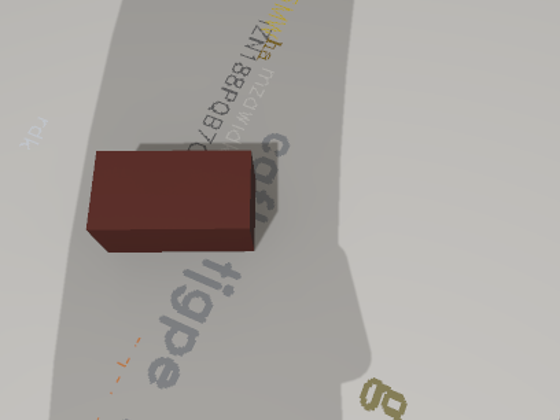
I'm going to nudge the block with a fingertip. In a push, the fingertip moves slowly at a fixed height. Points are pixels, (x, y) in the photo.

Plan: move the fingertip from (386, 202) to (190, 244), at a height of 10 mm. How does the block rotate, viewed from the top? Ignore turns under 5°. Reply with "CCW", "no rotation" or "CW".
CW

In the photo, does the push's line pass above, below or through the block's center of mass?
Below it

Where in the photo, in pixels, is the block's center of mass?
(177, 202)
